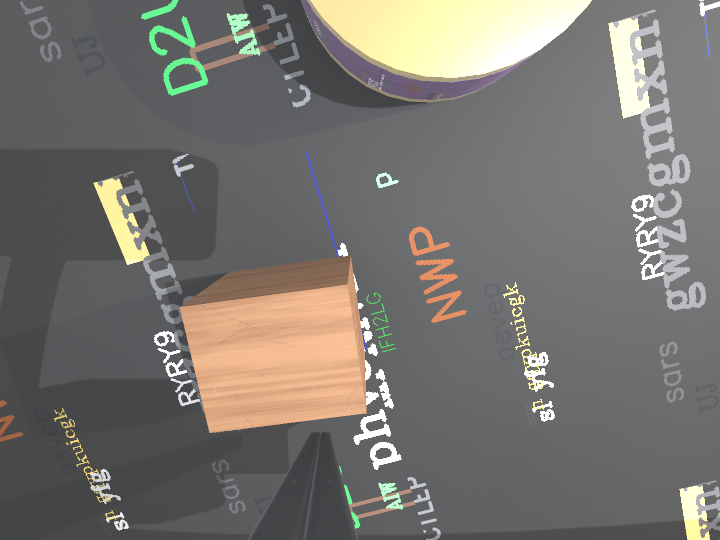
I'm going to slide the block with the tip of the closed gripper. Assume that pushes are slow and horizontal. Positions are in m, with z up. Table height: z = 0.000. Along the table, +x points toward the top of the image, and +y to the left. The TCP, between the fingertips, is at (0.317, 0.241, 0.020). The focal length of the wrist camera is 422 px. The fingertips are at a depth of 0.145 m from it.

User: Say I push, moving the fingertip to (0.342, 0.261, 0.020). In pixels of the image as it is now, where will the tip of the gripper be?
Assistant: (259, 370)

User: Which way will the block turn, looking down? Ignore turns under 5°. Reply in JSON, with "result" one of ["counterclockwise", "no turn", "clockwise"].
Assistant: {"result": "clockwise"}

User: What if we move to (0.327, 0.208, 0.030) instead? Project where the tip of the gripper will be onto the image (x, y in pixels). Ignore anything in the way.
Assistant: (422, 427)

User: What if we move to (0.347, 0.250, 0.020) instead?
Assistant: (292, 354)

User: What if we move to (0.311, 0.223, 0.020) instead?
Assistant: (373, 451)
